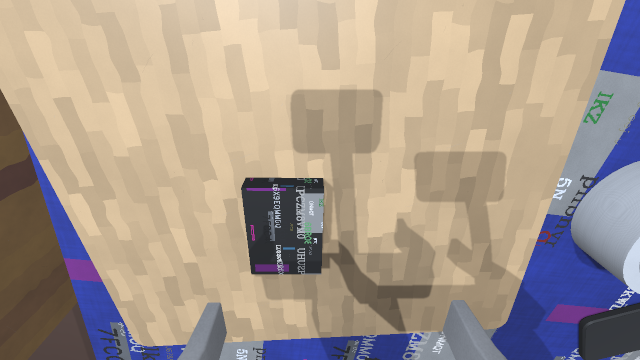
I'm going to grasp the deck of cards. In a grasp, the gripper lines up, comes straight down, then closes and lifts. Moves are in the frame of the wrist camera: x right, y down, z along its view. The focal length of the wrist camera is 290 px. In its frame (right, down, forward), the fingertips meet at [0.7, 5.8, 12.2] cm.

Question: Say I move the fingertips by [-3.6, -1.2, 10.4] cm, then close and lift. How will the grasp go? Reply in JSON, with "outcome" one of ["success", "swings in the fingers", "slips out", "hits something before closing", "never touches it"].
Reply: {"outcome": "never touches it"}

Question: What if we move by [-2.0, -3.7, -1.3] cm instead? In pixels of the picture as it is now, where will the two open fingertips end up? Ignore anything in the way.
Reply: [159, 236] and [409, 234]

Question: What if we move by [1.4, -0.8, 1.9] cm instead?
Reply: [265, 283] and [458, 281]
